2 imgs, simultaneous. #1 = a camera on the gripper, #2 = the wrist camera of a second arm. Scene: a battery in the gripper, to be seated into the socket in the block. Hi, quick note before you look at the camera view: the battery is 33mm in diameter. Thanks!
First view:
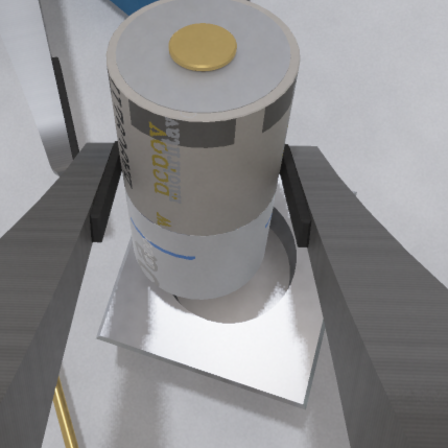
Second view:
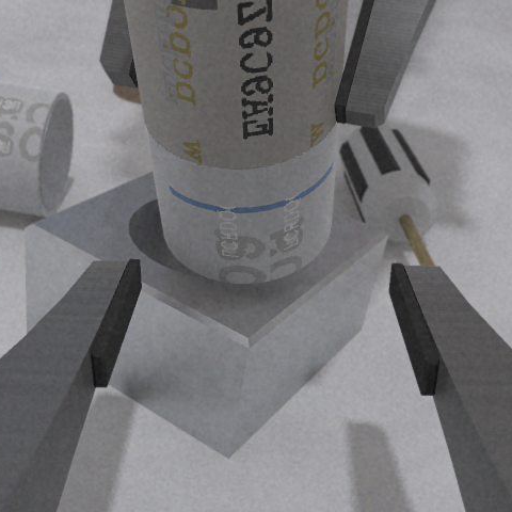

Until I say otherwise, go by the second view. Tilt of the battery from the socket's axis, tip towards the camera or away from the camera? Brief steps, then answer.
If it were straight, the battery would be seen about 62° from end-on
It's seen about 45° from end-on
Its tail end leans 62 - 45 = 17° towards the camera, so its tip points away from the camera
Answer: away

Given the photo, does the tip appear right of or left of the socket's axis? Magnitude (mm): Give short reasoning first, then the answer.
Tip at (246, 220), socket at (214, 232)
Gap along the axis ≈ 6.0 mm
Pushed straight in, it lands at (242, 247)
Its miss has a component of 29.9 px right
Scale that way ≈ 4.94 px/mm
Offset = 29.9 / 4.94 = 6.1 mm
Answer: 6.1 mm right

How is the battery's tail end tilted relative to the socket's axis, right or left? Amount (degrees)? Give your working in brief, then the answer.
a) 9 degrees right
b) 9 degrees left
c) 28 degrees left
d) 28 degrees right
Tip at (246, 220)
30 mm back along its center line: (240, 92)
If it were straight, that would be at (271, 69)
The difference has a component of 27.5 px left
At about 5.9 px/mm, that's 27.5 / 5.9 = 4.7 mm
Its tail end leans asin(4.7 / 30) = 9° that way, so its tip points right
Answer: b

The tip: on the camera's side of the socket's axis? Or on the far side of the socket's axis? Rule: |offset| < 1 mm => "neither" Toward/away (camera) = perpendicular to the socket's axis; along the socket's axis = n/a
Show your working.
Tip at (246, 220), socket at (214, 232)
Gap along the axis ≈ 6.0 mm
Pushed straight in, it lands at (242, 247)
Its miss has a component of 9.7 px towards the camera
Scale that way ≈ 2.46 px/mm
Offset = 9.7 / 2.46 = 3.9 mm
Answer: camera's side

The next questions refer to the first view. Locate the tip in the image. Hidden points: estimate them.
(199, 239)

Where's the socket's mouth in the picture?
(227, 253)

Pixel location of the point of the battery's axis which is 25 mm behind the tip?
(200, 178)

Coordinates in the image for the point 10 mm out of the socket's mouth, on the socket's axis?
(226, 245)

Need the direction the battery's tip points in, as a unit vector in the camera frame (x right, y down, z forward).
[0.03, 0.63, 0.78]

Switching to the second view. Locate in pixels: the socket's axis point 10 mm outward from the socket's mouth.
(220, 188)

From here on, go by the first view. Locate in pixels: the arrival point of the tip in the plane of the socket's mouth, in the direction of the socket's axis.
(200, 244)
